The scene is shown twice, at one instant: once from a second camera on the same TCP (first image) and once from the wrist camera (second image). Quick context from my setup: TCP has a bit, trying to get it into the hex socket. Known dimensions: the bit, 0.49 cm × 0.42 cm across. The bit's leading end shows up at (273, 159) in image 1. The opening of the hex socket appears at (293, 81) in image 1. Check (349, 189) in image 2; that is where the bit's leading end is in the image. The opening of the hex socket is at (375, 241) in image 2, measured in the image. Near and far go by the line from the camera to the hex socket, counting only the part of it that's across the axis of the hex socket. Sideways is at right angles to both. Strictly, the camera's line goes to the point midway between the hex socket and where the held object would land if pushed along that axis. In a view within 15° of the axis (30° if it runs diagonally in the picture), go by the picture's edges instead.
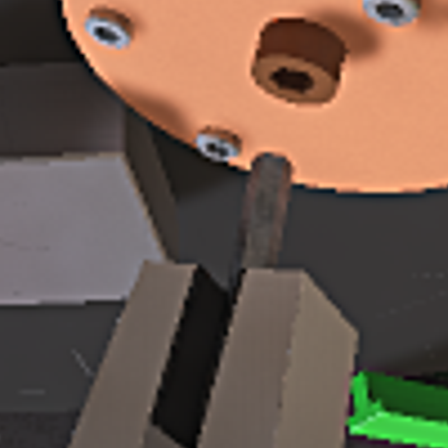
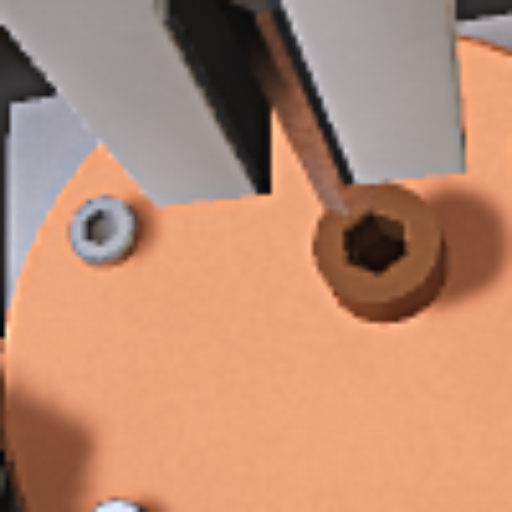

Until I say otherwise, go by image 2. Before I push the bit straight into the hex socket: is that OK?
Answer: Not yet. Turn the bit 4° anticlockwise, as seen from its back end. Then push it straight in.
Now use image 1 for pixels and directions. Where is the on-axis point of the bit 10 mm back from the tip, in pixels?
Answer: (259, 236)
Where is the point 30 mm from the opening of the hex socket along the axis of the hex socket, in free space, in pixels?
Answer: (241, 304)
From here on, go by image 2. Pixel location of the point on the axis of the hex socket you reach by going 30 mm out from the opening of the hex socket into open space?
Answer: (294, 77)
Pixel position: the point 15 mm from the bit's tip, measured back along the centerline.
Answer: (312, 107)
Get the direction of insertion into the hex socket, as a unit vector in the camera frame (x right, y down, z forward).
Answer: [0.08, 0.44, 0.89]
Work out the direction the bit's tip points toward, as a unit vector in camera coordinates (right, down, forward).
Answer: [0.05, 0.42, 0.91]
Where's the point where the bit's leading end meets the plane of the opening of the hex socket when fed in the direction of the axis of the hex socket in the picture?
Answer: (375, 241)
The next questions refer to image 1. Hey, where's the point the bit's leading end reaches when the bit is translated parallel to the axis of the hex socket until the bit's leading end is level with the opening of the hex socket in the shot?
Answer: (293, 81)
